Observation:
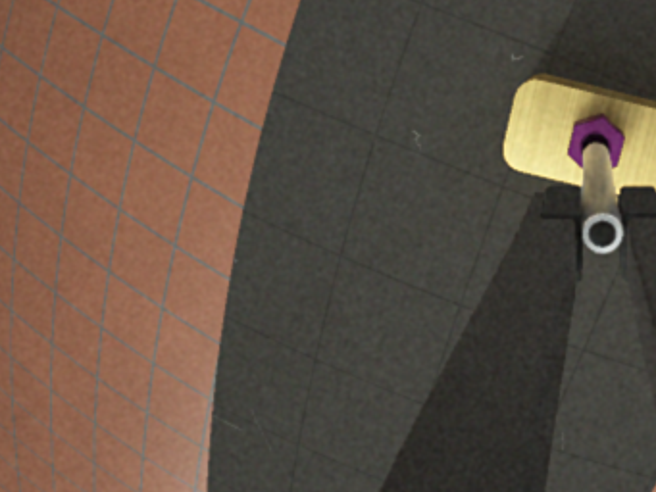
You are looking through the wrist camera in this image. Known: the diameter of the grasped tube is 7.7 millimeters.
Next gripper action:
It's lined up and straight, so slide it straight in.
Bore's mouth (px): (595, 146)
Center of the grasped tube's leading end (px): (596, 156)
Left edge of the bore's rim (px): (582, 146)
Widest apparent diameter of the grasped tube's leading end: 26 px
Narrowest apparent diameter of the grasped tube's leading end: 26 px
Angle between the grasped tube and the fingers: 6.8 degrees

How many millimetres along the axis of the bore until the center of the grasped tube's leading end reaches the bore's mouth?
Can't tell exactly from nearly end-on: roughly 4 to 26 mm. A look from the side would help.
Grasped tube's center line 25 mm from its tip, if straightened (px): (596, 176)
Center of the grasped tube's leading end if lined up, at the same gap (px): (596, 156)
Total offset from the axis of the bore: 0.2 mm
